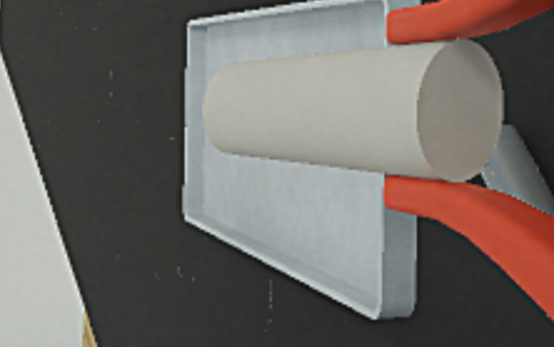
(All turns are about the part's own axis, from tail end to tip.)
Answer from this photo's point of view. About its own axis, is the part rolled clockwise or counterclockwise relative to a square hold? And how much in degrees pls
clockwise, 4.5 degrees
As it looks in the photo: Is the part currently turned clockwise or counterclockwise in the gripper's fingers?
clockwise
